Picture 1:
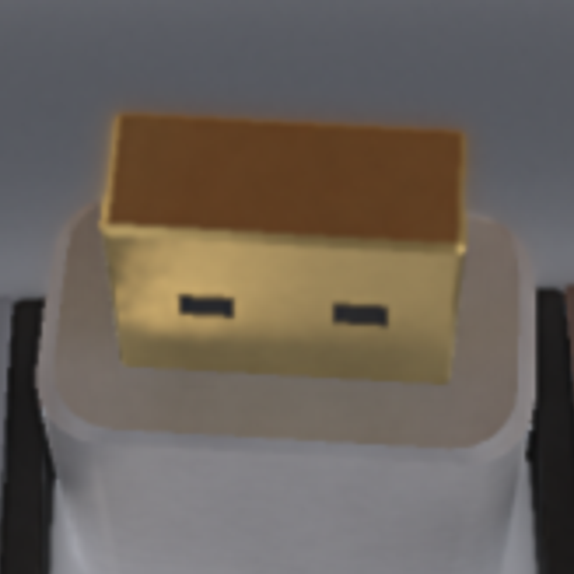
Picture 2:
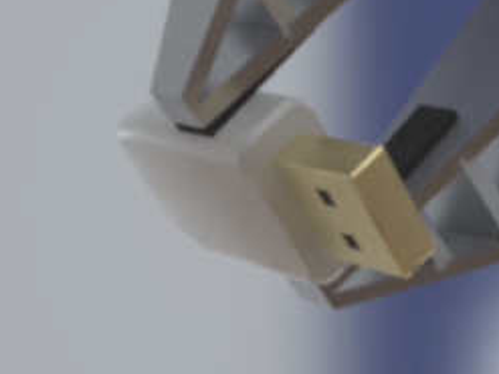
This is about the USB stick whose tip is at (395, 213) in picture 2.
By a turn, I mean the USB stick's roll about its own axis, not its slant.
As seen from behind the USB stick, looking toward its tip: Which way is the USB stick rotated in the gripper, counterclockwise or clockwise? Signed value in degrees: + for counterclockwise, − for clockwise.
+5
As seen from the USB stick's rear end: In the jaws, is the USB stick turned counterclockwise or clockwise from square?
counterclockwise
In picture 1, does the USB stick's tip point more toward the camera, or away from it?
toward
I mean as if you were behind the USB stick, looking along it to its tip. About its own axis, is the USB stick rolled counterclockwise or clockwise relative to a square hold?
counterclockwise
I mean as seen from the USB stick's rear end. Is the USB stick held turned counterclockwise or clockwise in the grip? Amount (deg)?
counterclockwise, 5°
